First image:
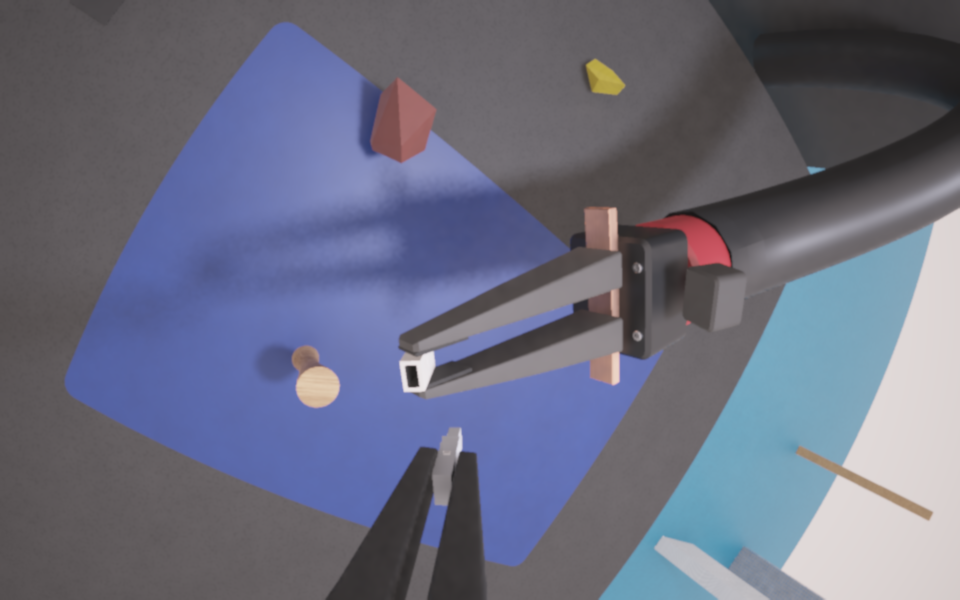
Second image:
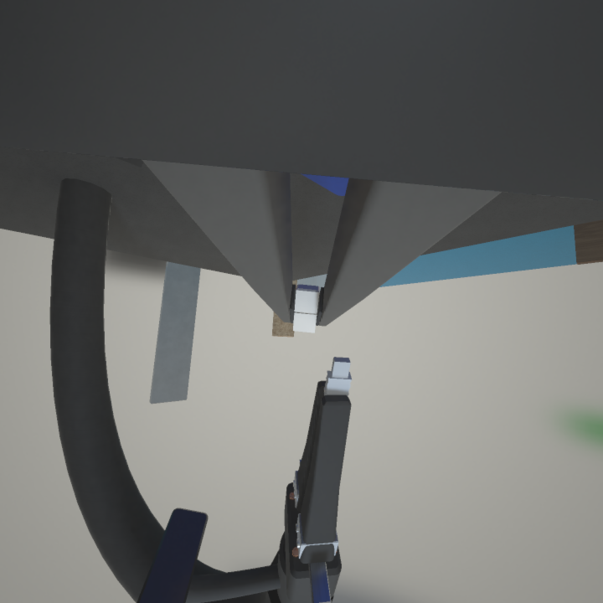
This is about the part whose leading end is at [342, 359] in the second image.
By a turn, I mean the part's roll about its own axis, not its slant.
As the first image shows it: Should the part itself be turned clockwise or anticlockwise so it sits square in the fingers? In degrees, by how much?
5° clockwise

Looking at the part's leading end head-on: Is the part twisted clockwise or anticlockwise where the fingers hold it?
Clockwise

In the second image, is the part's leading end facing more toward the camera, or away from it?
Toward
